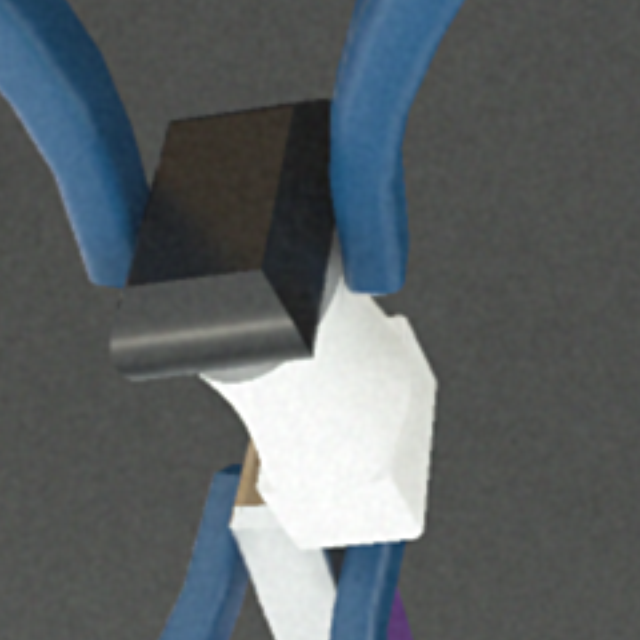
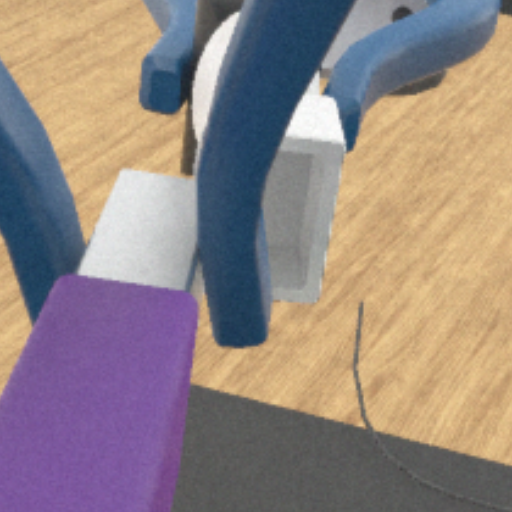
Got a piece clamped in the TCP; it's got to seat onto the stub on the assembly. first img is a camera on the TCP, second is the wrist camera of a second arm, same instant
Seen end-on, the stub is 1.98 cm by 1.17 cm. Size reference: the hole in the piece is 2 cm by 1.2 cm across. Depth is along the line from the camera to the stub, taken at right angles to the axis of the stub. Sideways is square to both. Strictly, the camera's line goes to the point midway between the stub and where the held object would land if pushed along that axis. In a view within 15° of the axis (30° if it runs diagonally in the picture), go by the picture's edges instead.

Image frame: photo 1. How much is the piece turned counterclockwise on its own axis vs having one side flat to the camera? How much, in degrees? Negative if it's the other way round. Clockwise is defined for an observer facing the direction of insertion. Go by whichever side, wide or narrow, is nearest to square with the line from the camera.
-30.4
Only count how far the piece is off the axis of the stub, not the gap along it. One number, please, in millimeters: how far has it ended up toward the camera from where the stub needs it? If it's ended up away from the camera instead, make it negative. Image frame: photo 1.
+9 mm
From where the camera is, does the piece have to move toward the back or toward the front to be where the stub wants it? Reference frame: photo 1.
back
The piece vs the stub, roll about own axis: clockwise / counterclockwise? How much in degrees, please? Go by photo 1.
Clockwise, 0.5 degrees
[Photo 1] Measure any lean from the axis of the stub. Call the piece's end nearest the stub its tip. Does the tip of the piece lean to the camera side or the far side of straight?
It leans to the far side, by 4.0°.
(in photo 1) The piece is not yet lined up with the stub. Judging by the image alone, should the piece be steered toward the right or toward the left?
Toward the left
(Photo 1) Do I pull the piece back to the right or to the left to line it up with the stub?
left
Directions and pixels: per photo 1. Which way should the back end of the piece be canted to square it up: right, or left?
It should be canted right.
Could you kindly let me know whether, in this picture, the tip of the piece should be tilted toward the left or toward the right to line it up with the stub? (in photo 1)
The tip should be tilted toward the left.
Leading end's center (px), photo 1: (369, 460)
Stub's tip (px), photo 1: (282, 458)
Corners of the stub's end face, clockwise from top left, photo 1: (258, 409), (328, 406), (308, 510), (233, 513)
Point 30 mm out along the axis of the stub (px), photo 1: (226, 297)
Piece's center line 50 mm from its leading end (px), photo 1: (219, 203)
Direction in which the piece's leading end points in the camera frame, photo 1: [0.20, 0.63, 0.75]
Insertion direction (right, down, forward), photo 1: [0.08, 0.73, 0.68]
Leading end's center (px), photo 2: (269, 220)
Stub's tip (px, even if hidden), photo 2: (162, 244)
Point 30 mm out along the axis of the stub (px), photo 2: (186, 169)
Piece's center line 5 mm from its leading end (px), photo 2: (267, 202)
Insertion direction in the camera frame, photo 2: [0.07, 0.47, -0.88]
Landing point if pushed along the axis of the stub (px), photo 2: (268, 230)
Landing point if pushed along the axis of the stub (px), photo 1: (374, 478)
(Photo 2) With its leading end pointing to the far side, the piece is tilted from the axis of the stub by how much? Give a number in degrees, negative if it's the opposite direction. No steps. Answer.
6.4
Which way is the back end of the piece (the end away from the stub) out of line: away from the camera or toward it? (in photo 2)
Toward it
